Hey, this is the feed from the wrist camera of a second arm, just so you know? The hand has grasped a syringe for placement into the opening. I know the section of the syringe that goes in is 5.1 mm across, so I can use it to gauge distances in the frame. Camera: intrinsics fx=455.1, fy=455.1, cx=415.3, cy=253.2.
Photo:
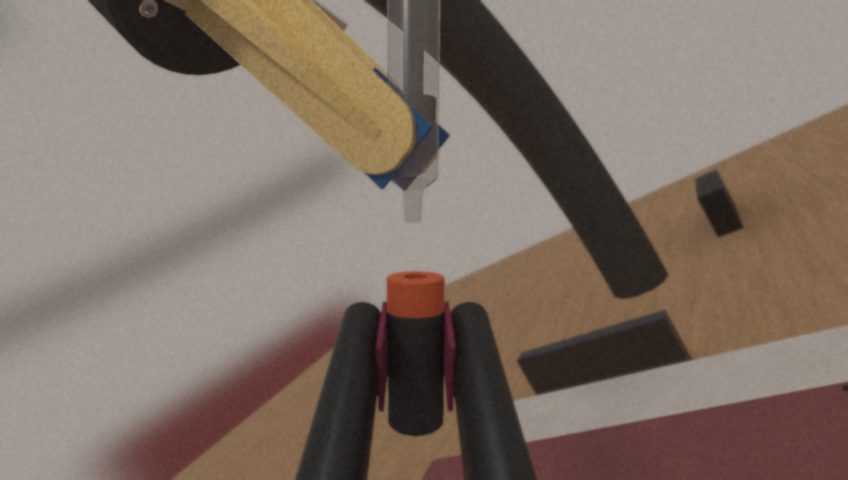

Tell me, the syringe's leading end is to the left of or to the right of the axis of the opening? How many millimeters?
left, 0.7 mm
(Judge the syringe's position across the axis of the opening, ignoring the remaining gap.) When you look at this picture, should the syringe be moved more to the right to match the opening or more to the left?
right
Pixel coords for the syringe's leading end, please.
[412, 222]
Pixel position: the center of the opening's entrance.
[415, 276]
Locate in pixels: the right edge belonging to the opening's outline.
[427, 276]
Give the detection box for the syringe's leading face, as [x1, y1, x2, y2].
[404, 221, 420, 222]
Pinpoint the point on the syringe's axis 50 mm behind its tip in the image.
[413, 17]
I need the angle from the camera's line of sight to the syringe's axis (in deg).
88°
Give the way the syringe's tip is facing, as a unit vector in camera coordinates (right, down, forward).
[-0.01, 0.99, 0.11]
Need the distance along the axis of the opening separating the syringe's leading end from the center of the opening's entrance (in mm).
14.5 mm
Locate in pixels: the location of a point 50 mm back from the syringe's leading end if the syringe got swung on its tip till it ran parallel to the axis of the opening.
[412, 14]
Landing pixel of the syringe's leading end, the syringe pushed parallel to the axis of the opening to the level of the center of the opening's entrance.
[412, 277]
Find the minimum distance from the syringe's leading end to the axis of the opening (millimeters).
1.9 mm
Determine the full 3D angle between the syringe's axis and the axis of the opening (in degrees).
2°
